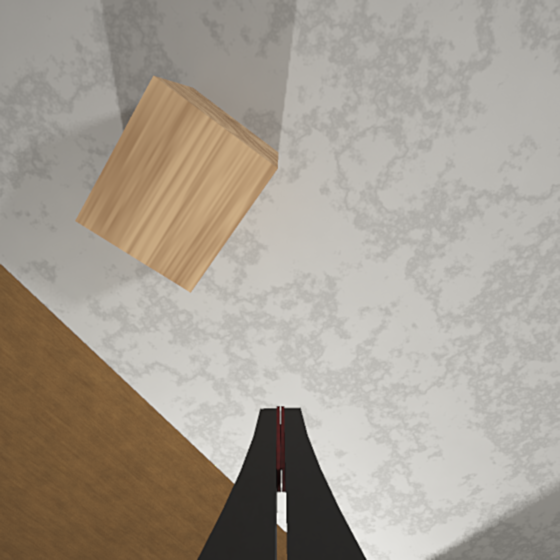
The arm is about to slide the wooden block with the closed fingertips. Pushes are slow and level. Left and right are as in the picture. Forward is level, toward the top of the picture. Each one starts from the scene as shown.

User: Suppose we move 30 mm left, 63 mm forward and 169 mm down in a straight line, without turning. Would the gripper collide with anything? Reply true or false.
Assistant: true

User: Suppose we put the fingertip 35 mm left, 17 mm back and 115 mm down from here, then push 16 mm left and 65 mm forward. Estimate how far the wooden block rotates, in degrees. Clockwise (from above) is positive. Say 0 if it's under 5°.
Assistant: 14

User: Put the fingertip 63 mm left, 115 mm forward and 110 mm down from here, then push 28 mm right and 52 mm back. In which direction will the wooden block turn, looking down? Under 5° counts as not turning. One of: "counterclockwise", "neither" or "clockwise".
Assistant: clockwise
